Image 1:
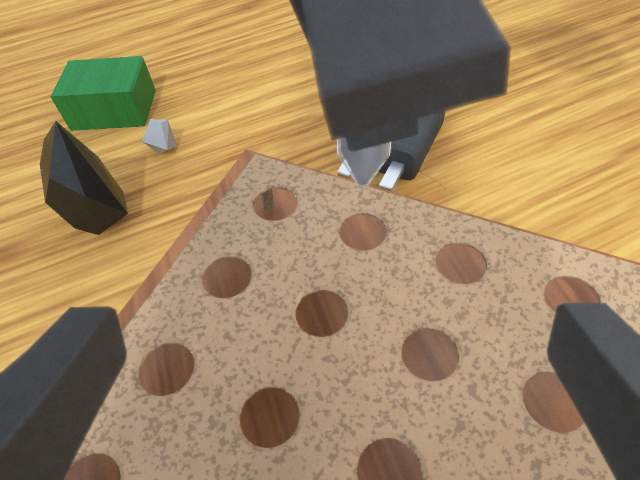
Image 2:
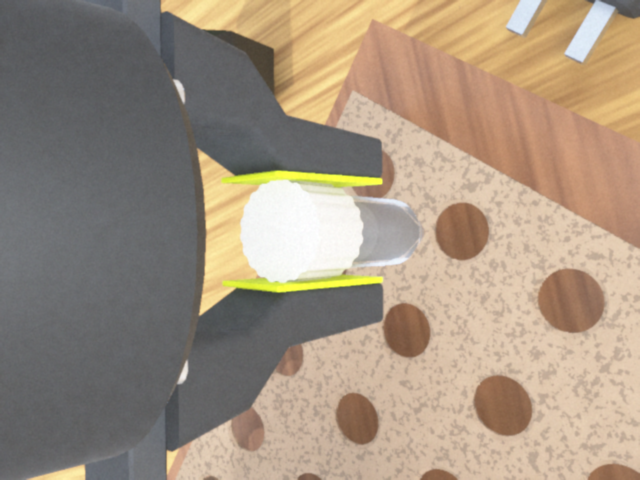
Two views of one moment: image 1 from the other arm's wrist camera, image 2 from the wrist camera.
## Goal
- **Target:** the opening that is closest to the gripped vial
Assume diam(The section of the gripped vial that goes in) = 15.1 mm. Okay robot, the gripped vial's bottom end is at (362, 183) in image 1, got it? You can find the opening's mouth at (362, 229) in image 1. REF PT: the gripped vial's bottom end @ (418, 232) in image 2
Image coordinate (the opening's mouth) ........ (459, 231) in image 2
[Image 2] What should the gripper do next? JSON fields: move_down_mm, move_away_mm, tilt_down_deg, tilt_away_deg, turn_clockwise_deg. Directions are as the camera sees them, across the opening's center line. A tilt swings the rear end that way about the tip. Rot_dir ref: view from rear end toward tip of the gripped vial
{"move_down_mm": -0.3, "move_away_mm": -0.4, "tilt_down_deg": 0, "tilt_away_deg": 0, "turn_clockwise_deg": 0}
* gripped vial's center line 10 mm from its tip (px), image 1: (363, 158)
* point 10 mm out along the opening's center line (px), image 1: (363, 210)
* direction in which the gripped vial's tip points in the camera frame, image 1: [0.05, 0.60, 0.80]
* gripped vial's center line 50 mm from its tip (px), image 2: (291, 231)
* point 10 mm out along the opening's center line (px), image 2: (443, 231)
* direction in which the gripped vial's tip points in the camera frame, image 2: [0.60, 0.00, 0.80]
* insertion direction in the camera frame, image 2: [0.60, -0.01, 0.80]
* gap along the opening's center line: 24 mm
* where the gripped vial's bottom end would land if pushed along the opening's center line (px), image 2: (458, 232)
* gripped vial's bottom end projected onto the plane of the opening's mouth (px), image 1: (361, 230)
